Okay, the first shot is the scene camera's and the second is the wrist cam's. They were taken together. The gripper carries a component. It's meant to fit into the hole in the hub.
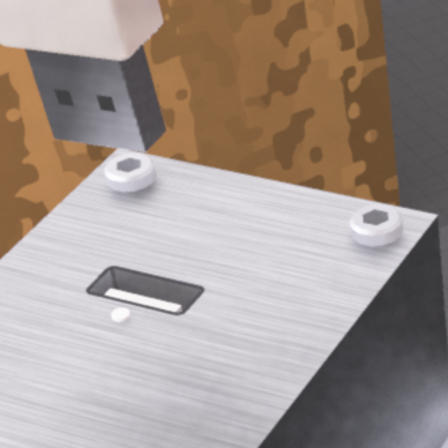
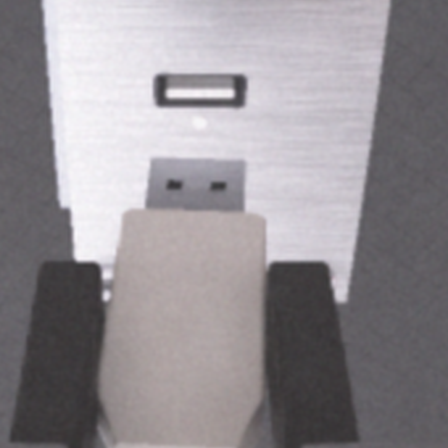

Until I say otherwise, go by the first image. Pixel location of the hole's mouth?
x=145, y=290

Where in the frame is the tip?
x=110, y=135

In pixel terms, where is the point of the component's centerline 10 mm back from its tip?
x=85, y=53

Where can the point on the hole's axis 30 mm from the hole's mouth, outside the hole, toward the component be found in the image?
x=92, y=57

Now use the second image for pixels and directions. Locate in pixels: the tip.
x=198, y=170

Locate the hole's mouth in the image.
x=200, y=90

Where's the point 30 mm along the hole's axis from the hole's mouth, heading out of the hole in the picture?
x=203, y=223

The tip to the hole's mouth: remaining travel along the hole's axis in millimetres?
20.2 mm

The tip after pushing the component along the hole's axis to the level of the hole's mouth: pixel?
x=196, y=87

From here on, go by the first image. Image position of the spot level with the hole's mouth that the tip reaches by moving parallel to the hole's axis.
x=144, y=286

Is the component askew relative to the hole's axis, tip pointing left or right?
Right

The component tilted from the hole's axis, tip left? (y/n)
No

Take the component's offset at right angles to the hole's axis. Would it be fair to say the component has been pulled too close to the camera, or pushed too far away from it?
pushed

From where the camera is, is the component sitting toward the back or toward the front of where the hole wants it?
back

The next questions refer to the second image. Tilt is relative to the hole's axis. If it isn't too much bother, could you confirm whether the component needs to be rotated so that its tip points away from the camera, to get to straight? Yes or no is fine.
Yes
